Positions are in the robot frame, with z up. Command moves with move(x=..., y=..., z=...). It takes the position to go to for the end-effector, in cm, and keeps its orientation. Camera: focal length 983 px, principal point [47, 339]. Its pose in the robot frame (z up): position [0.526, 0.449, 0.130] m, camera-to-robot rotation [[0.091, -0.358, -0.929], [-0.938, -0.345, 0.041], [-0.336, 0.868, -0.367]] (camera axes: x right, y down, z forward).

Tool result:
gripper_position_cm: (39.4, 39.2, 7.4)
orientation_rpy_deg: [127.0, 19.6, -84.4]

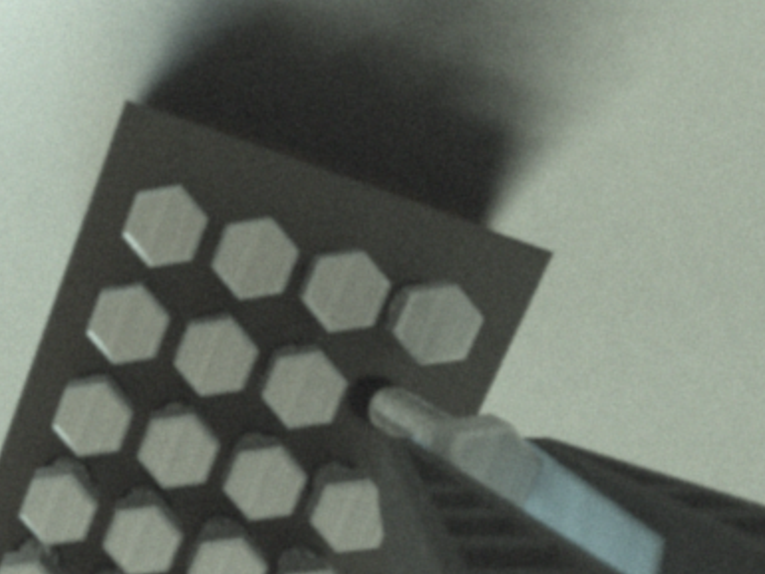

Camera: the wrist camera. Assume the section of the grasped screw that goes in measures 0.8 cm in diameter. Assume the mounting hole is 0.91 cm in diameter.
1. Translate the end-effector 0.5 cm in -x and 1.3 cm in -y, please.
move(x=38.9, y=37.9, z=7.4)
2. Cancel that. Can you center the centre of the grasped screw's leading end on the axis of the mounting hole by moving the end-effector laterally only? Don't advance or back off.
move(x=39.3, y=39.2, z=7.5)
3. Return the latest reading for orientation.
[127.0, 19.6, -84.4]
